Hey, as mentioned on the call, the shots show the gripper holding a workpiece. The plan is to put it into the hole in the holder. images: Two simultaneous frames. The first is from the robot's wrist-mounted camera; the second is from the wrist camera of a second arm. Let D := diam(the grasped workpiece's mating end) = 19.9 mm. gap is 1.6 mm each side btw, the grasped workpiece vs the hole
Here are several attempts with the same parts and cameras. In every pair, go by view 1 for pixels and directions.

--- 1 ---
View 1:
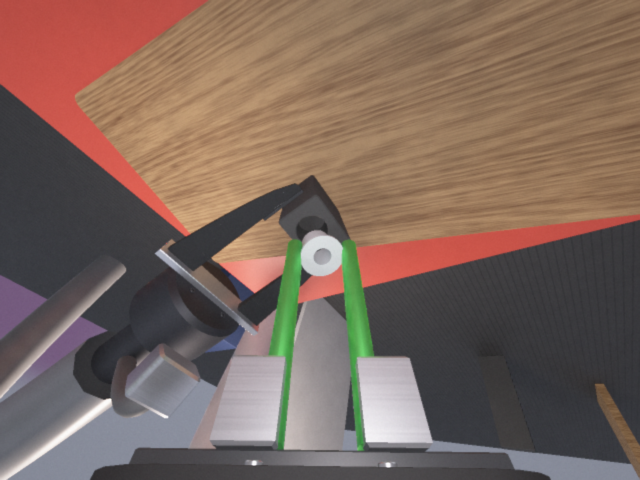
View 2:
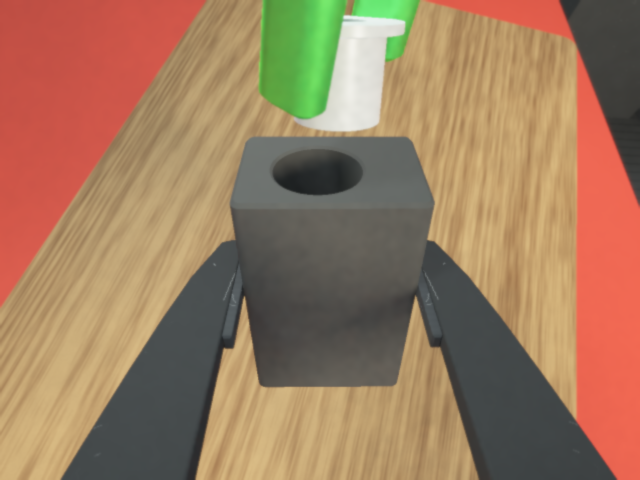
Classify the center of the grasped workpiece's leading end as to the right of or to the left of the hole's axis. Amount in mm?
right, 2 mm
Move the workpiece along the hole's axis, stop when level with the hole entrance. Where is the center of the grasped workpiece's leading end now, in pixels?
x=315, y=235

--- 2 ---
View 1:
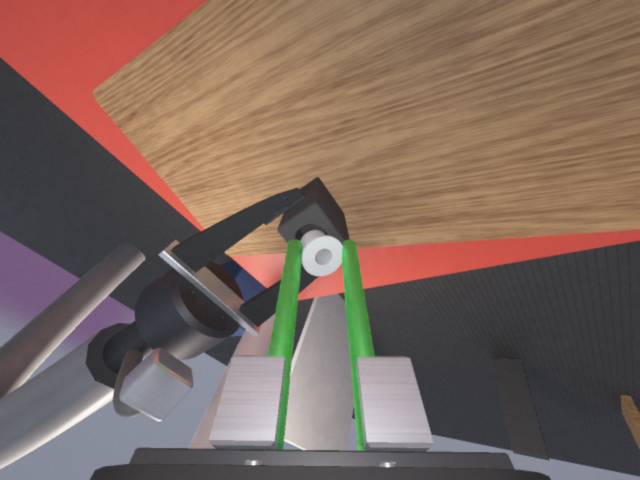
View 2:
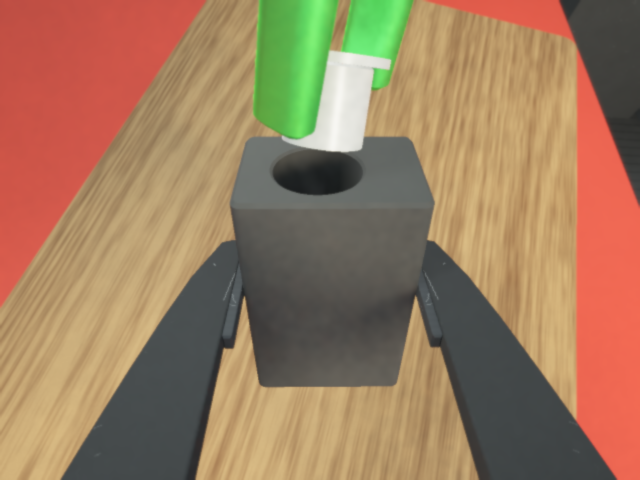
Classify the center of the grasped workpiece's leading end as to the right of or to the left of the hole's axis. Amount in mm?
right, 2 mm
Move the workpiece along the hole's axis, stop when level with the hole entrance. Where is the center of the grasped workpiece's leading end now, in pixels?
x=314, y=239

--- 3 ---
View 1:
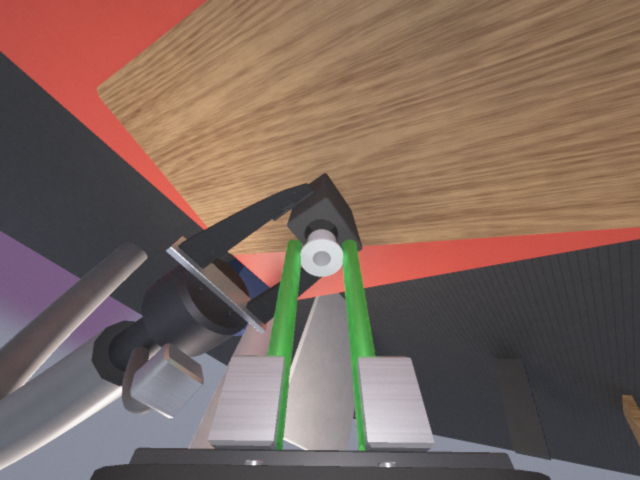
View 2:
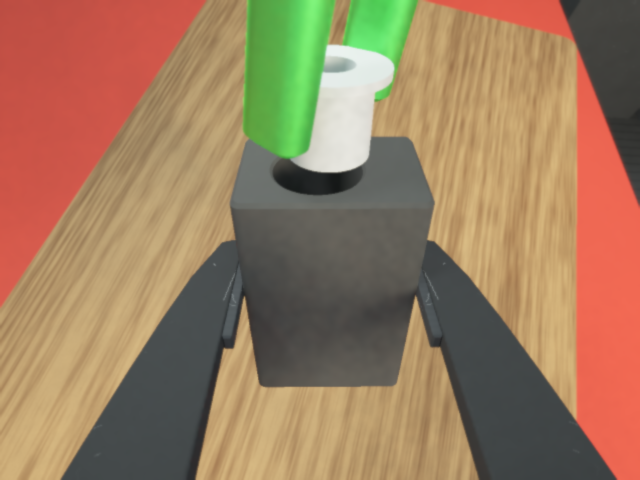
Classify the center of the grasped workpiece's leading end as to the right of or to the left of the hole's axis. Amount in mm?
0 mm
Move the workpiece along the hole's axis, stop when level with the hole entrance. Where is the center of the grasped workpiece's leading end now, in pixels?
x=321, y=238

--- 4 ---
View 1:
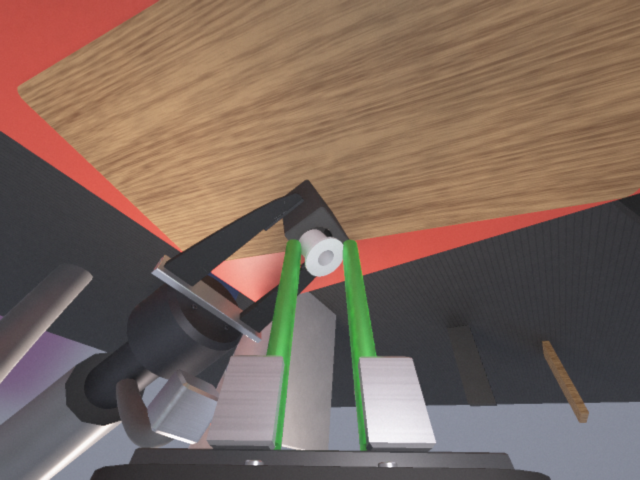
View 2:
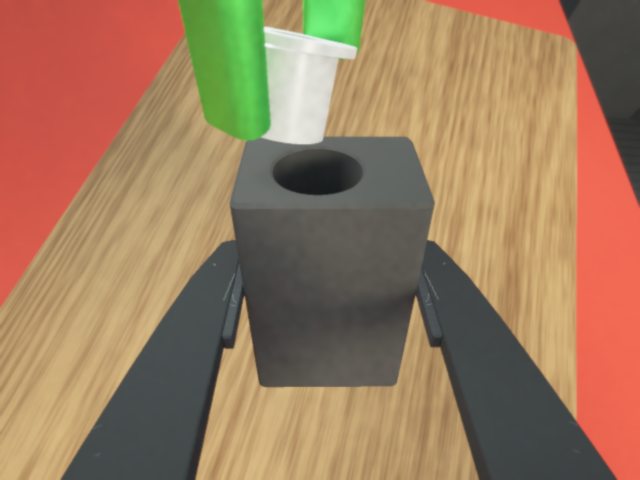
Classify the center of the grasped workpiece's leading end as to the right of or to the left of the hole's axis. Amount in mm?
left, 5 mm
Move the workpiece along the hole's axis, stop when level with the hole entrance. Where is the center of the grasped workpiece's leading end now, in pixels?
x=309, y=235

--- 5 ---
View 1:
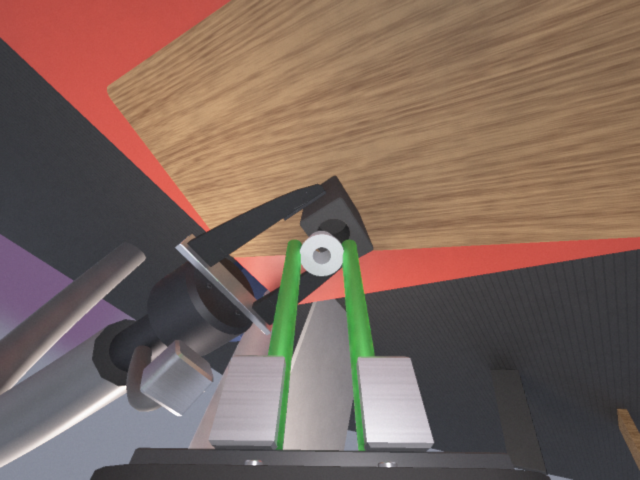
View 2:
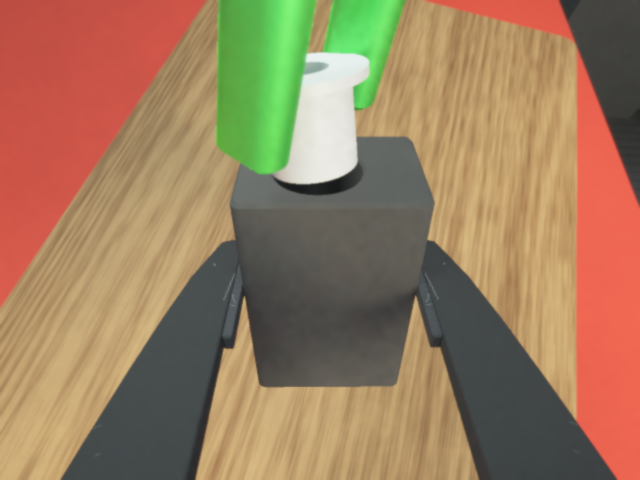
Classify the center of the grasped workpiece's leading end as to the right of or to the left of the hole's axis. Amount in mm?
left, 9 mm
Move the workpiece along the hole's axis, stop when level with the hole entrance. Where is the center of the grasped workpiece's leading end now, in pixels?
x=321, y=240
